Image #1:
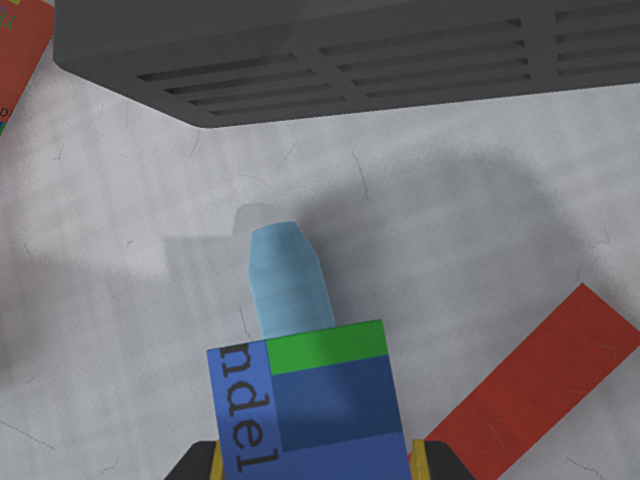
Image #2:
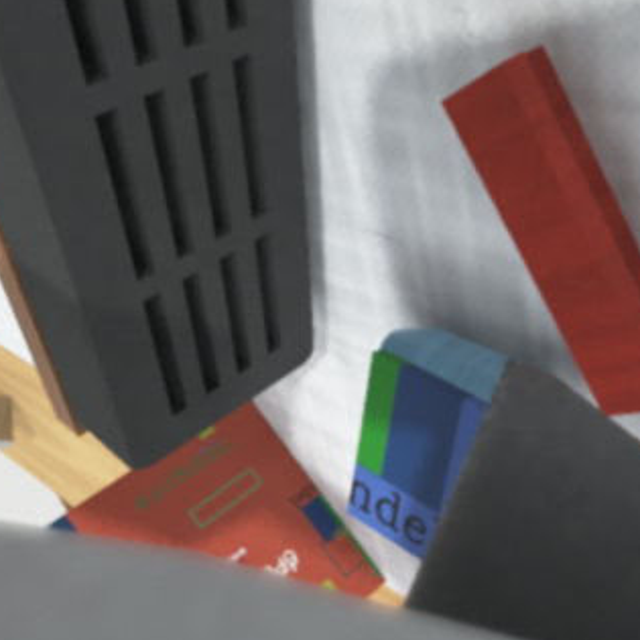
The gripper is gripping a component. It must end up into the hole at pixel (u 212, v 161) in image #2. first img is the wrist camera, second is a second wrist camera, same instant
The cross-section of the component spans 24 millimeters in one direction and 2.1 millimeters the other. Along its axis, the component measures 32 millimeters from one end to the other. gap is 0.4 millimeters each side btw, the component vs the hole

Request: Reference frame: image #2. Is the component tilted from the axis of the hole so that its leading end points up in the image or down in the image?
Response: down

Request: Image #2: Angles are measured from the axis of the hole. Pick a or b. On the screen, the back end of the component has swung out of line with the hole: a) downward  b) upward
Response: b

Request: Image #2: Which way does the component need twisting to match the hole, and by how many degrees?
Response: Counterclockwise, 22°

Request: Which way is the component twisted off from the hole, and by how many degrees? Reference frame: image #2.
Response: Clockwise, 22°

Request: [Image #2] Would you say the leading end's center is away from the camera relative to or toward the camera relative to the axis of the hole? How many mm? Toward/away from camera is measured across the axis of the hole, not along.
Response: away, 10.1 mm

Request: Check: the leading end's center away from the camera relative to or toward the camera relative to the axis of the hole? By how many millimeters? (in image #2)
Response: away, 10.1 mm

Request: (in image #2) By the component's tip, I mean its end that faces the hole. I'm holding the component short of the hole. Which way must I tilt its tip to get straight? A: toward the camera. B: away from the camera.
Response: A

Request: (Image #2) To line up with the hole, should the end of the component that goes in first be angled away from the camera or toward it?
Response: toward

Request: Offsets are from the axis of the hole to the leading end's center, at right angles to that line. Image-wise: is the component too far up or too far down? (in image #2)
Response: Too far down

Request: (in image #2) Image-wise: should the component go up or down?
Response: Up
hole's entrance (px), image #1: [436, 73]
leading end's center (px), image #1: [294, 334]
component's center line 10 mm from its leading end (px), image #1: [307, 408]
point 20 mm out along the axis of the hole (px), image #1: [437, 212]
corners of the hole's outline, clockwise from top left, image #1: [350, 80], [527, 57], [528, 65], [356, 86]
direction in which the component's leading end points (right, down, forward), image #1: [-0.17, -0.98, 0.12]
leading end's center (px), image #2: [363, 433]
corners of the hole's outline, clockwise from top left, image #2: [189, 78], [208, 70], [232, 231], [215, 240]
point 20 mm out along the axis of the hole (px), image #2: [317, 233]
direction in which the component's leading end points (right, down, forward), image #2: [-0.79, -0.42, 0.45]
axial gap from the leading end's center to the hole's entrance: 36.7 mm
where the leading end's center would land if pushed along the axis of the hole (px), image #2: [181, 291]
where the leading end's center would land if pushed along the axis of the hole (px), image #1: [296, 69]

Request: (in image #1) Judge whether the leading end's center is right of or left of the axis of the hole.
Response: left
